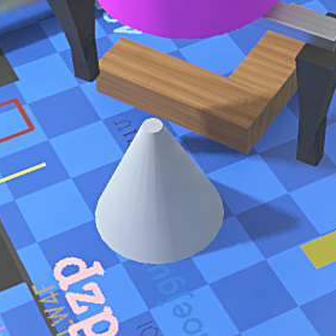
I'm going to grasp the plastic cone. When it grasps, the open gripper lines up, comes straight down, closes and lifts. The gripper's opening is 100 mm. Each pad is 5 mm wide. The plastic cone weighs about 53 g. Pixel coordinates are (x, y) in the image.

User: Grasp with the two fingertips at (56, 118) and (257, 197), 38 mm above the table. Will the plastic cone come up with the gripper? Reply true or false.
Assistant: true
